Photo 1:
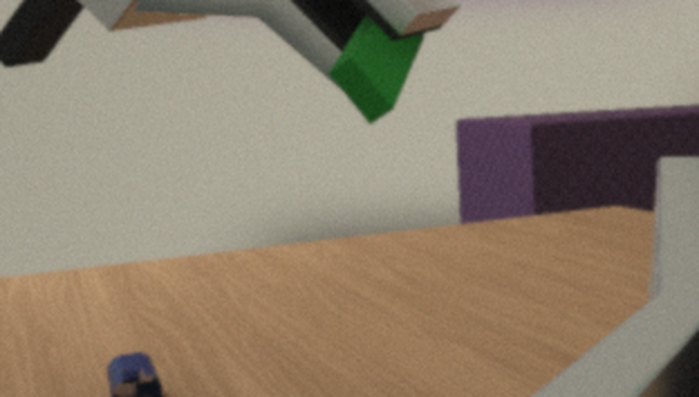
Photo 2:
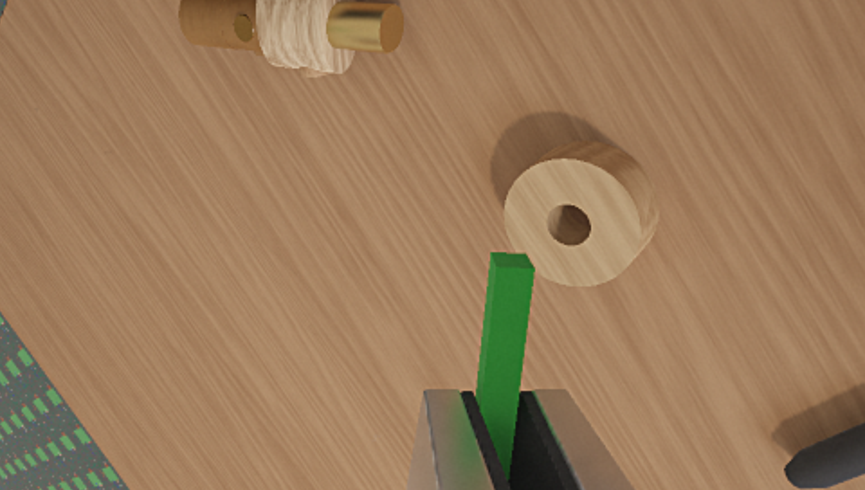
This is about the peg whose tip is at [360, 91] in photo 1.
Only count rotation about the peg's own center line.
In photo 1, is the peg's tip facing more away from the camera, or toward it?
toward
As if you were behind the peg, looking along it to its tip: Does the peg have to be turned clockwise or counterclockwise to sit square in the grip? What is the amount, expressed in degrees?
clockwise, 13°
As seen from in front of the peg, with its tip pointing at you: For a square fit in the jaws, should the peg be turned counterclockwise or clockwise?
counterclockwise
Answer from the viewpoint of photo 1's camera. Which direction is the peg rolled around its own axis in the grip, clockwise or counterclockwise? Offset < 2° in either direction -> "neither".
clockwise
